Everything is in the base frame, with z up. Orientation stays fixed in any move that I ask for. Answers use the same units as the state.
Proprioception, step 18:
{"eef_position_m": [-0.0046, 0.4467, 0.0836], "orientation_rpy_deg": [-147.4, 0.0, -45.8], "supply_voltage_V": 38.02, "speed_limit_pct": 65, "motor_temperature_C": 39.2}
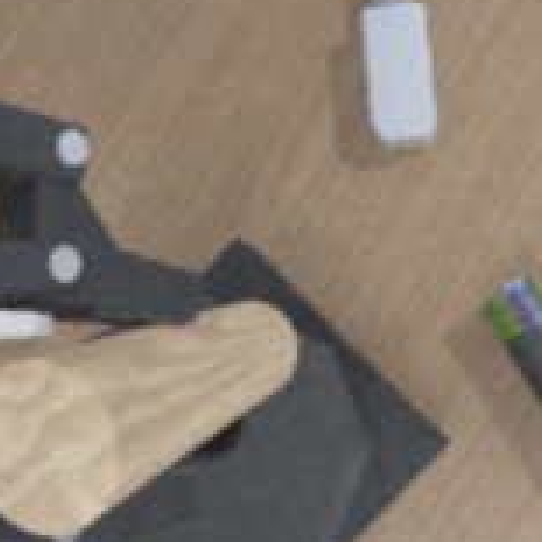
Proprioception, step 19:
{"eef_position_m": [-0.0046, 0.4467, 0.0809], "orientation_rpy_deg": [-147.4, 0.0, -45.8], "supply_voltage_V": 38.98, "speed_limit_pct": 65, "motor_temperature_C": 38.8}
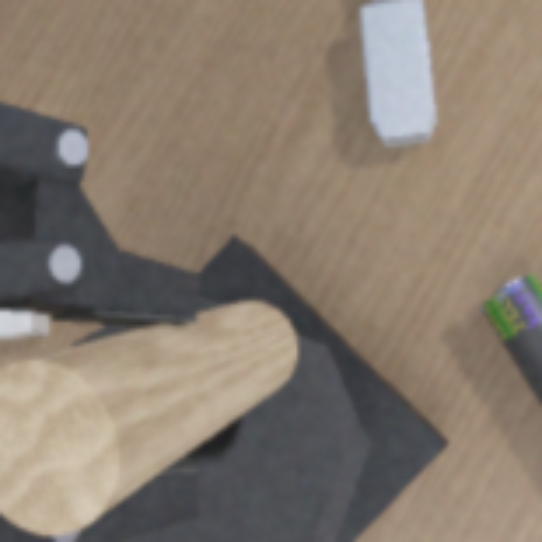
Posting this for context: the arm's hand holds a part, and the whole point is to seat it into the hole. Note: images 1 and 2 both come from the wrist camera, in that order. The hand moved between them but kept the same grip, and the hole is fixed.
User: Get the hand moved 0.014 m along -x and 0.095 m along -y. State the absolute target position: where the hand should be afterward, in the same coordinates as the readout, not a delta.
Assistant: [-0.0186, 0.3517, 0.0809]
